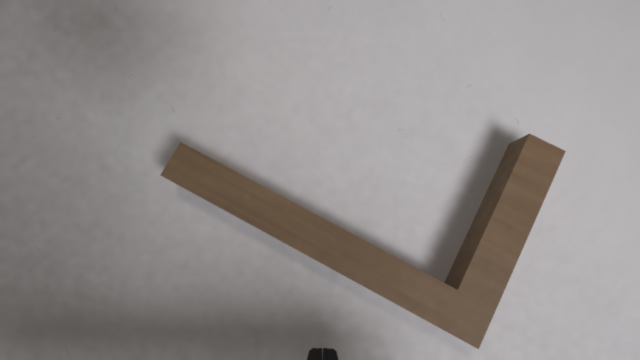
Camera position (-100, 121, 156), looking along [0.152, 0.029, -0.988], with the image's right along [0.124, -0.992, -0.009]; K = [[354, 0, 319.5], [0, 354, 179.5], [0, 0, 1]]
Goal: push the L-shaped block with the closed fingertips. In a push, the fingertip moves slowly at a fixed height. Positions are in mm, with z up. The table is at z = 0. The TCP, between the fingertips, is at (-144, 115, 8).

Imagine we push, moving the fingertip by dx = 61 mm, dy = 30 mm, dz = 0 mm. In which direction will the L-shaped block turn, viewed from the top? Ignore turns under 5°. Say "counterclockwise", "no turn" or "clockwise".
clockwise
